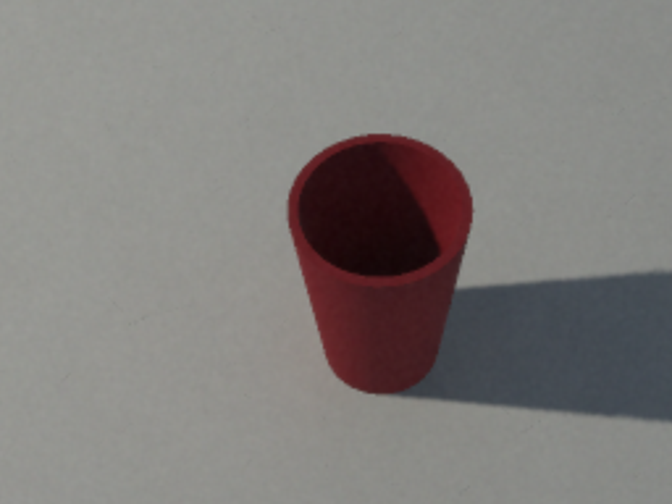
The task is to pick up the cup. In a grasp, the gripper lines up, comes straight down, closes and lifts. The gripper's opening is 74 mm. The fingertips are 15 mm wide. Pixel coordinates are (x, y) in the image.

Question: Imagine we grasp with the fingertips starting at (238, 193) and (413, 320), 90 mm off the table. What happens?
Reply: The fingers miss it, and close on air.
